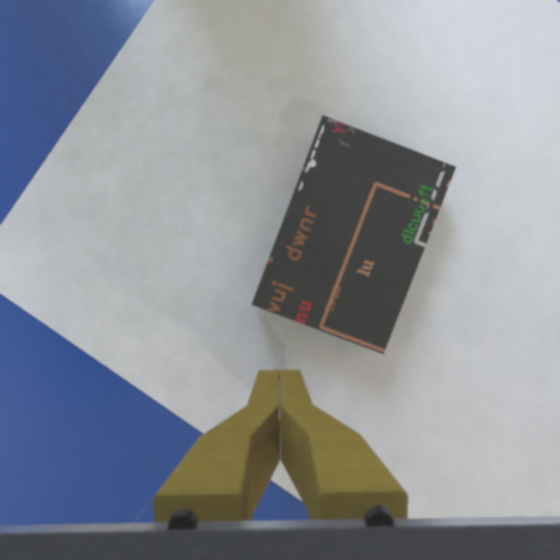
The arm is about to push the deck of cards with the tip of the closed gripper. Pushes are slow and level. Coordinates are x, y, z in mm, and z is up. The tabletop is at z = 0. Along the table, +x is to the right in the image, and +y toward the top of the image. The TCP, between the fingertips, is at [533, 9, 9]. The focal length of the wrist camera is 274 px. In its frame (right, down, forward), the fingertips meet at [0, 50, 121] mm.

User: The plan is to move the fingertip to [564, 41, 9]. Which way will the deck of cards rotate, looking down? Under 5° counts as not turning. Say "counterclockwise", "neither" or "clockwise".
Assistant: counterclockwise
